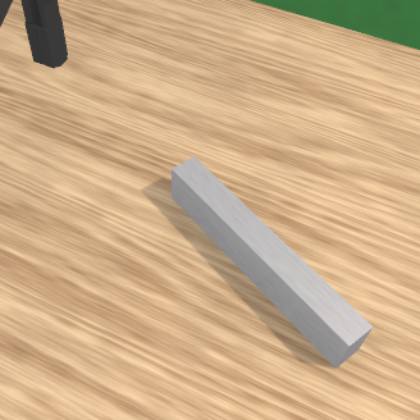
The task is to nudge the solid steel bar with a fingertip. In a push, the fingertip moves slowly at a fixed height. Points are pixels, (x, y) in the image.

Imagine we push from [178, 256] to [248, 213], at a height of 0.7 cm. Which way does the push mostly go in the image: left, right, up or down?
right

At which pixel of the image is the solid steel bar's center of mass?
[259, 253]

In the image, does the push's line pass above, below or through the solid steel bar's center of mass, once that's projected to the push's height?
Above it

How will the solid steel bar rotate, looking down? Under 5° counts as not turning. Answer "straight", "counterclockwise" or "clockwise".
clockwise
